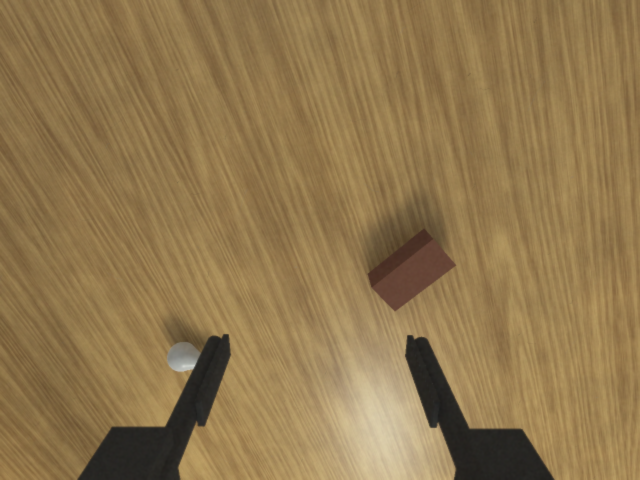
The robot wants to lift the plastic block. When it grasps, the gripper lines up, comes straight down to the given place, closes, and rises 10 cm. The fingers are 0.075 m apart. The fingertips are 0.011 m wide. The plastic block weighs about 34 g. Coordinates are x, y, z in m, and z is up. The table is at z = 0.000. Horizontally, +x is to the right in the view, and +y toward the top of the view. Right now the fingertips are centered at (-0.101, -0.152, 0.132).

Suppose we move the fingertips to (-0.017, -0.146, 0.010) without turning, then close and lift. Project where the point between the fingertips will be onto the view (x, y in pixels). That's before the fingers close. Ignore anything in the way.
(431, 237)

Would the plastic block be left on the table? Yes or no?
Yes

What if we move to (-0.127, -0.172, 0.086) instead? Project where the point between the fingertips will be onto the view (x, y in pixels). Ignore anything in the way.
(273, 324)

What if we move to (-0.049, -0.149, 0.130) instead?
(440, 335)

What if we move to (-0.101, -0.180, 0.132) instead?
(318, 397)

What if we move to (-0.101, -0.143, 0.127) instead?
(318, 320)

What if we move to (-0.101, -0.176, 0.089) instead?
(318, 334)

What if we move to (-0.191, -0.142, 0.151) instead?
(74, 355)

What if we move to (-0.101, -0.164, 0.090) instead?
(318, 316)

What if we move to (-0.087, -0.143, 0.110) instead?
(346, 301)
